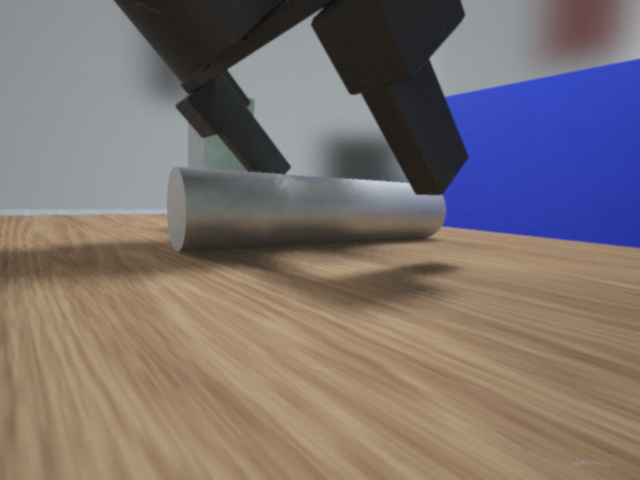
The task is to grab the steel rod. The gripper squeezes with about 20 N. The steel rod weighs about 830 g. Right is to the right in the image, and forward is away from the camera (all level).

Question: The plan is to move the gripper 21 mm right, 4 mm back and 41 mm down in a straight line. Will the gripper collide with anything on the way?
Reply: Yes
